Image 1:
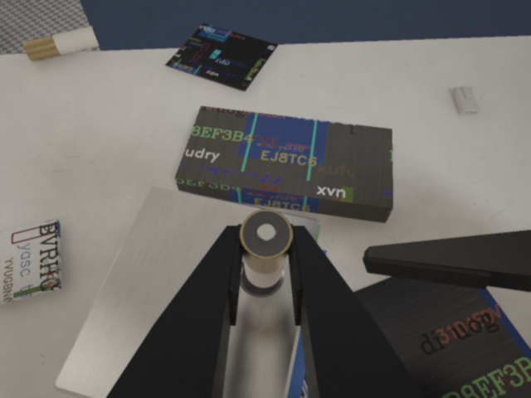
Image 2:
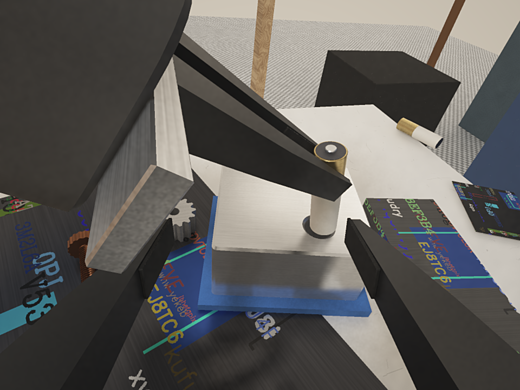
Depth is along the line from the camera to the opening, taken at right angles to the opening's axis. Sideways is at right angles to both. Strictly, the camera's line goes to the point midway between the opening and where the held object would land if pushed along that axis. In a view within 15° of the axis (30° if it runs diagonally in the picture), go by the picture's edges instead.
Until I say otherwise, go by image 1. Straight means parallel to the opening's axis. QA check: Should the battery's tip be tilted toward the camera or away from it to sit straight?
The tip should be tilted 11° toward the camera.
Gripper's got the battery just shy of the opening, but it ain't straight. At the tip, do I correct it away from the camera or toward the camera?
Toward
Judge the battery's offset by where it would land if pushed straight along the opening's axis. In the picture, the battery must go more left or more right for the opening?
More left
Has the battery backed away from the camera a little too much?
Yes
